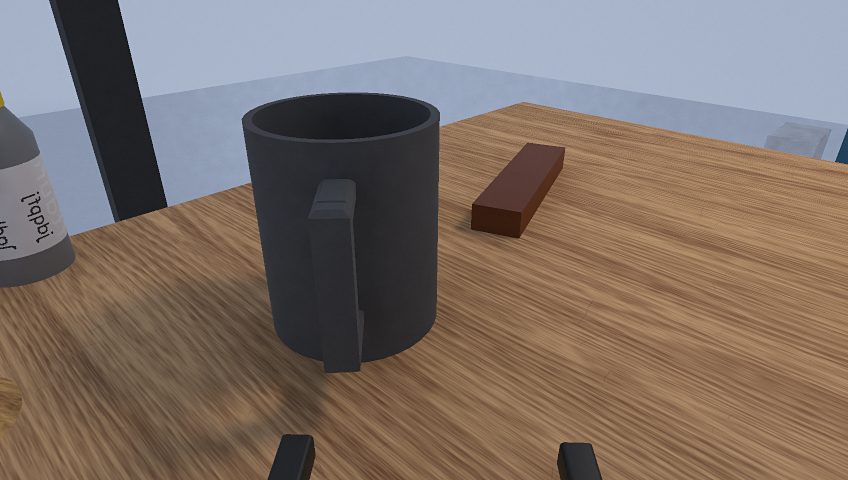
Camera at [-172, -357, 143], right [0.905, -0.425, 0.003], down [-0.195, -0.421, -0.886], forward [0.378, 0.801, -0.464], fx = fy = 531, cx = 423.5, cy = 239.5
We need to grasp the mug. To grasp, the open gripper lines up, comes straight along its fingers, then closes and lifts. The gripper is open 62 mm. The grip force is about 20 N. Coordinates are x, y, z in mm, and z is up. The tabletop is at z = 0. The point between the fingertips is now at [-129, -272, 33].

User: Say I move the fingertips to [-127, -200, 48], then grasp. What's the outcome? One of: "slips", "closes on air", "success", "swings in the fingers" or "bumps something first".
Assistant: success

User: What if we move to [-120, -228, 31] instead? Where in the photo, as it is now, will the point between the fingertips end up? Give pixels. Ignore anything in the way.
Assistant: [399, 346]

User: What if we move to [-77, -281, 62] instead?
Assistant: [637, 322]
